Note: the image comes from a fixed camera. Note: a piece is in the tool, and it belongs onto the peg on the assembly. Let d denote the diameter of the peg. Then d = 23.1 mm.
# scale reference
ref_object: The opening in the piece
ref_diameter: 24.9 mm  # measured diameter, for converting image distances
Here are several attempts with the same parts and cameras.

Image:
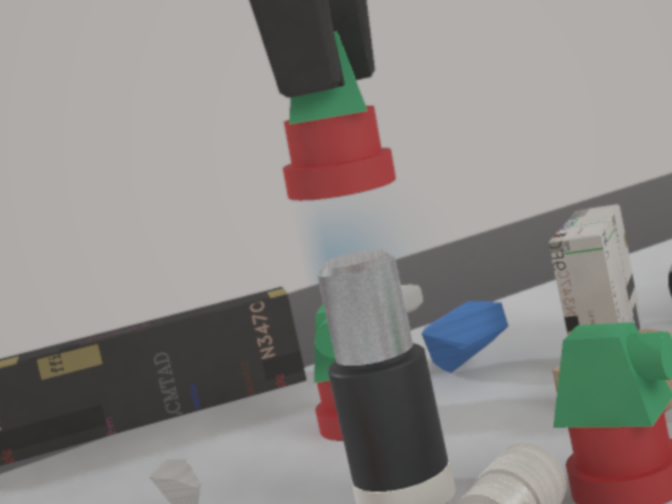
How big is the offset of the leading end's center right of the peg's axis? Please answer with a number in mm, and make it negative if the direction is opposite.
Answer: 0.9

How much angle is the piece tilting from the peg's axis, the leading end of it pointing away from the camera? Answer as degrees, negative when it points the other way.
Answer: 1

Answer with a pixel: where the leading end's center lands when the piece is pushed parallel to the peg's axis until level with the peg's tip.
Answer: (357, 256)

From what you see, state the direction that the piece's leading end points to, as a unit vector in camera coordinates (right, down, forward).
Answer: [0.17, 0.98, 0.11]

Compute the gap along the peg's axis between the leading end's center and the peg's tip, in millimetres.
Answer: 20.5

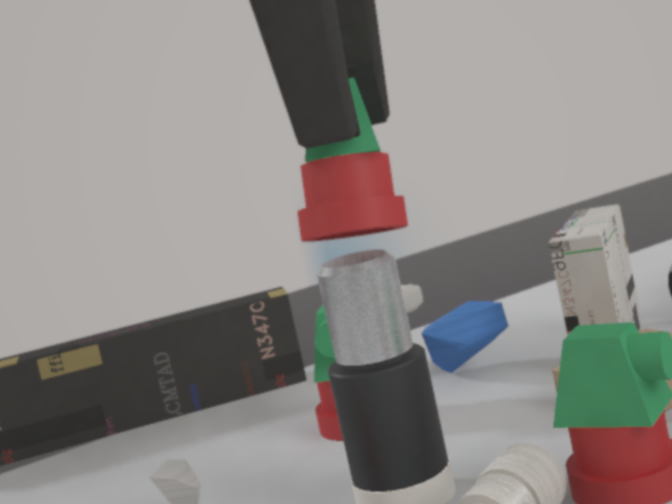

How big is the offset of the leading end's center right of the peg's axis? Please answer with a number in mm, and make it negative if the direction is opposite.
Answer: 1.7

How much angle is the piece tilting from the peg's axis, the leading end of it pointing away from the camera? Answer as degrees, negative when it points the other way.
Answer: -12

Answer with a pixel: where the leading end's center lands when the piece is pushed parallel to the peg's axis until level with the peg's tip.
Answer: (359, 253)

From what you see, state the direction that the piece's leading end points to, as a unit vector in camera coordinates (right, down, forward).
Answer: [0.14, 0.98, -0.14]

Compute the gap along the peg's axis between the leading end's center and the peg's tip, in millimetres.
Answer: 6.0

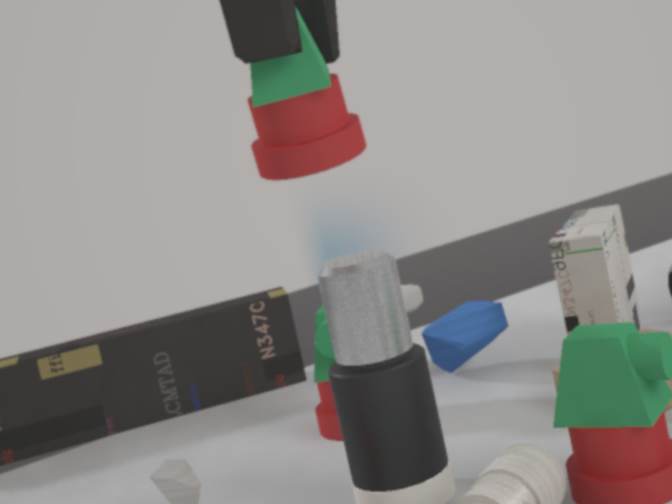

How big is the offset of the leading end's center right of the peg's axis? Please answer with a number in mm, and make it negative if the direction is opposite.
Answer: -5.4

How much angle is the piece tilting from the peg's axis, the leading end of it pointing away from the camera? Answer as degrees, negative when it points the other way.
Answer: 9

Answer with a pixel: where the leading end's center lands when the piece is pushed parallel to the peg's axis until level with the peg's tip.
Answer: (335, 262)

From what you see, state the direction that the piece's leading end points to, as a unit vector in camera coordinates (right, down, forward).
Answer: [0.25, 0.94, 0.25]

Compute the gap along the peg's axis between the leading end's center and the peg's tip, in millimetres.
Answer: 30.4

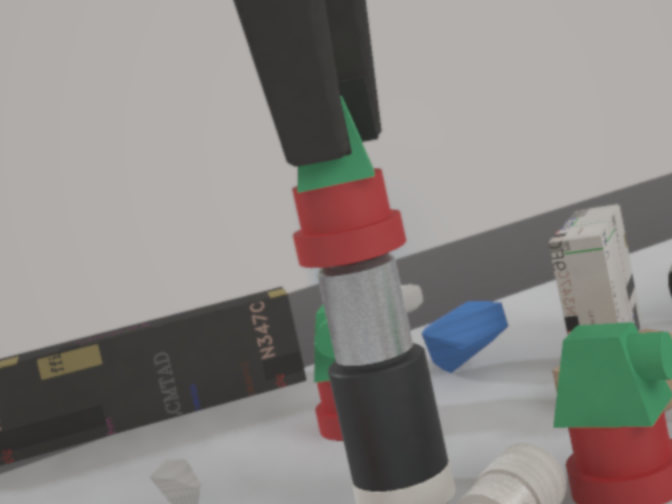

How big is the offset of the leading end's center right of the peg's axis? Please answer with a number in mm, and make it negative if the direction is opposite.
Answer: 0.0

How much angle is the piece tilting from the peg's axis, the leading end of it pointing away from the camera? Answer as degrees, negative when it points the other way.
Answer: 0

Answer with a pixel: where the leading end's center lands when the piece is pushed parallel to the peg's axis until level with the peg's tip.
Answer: (354, 258)

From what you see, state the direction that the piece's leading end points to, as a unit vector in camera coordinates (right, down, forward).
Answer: [0.21, 0.97, 0.09]

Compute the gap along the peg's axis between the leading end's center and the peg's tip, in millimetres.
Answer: 1.7

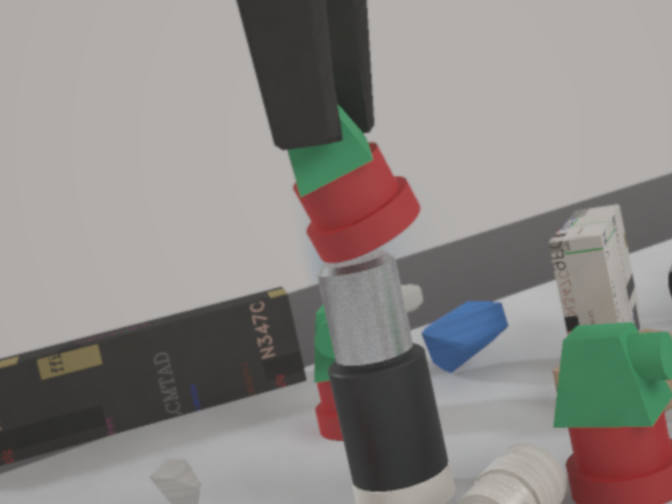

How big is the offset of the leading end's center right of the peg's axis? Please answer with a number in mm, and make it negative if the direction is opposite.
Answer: 6.2

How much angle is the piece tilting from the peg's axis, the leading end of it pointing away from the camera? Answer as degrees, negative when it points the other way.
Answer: 9

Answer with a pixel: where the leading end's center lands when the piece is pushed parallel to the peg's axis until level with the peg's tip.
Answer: (376, 257)

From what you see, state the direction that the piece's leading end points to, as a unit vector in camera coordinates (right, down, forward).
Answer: [0.45, 0.86, 0.24]

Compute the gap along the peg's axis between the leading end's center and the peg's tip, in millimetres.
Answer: 7.5

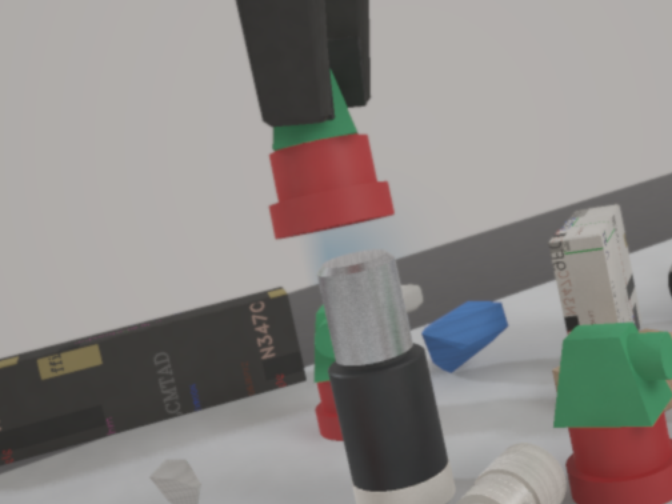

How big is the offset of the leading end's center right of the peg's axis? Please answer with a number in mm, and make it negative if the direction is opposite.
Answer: -3.2

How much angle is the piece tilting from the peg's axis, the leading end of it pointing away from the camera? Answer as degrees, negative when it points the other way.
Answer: -10

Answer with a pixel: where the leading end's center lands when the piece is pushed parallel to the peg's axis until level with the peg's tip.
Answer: (347, 281)

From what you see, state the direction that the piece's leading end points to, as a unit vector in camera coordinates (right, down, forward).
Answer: [0.21, 0.97, -0.08]

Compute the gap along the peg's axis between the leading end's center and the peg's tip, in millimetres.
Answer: 14.6

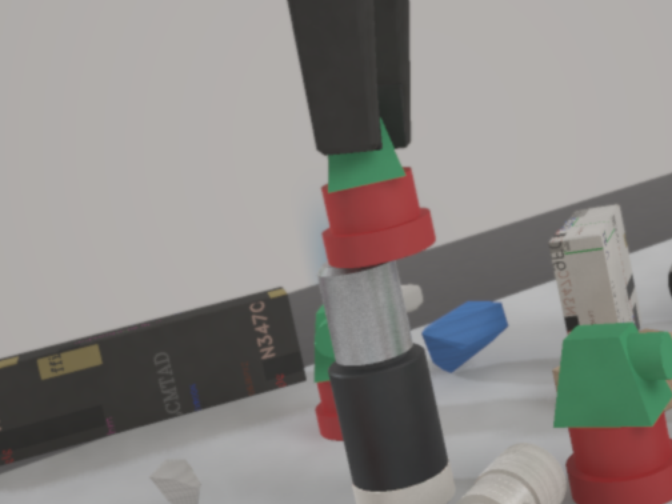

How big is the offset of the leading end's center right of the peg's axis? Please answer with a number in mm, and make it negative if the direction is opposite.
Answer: 8.4

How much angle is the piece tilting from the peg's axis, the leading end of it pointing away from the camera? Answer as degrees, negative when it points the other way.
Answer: 1

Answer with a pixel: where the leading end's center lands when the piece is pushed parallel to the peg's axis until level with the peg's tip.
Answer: (382, 253)

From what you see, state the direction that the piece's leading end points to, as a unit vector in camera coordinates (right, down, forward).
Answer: [0.21, 0.97, 0.11]

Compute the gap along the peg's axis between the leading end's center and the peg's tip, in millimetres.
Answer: 0.5

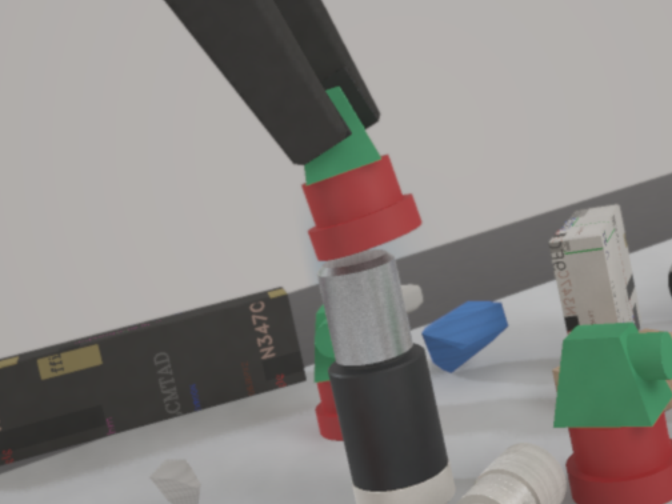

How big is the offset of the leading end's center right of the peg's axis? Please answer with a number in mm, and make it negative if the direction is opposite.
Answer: 5.5

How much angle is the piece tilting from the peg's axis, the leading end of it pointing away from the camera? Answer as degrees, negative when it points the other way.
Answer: -3

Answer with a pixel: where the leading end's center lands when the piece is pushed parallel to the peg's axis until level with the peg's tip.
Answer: (373, 256)

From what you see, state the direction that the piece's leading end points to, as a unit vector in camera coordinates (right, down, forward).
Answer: [0.33, 0.94, 0.04]

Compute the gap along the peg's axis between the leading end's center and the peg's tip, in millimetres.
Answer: 4.3
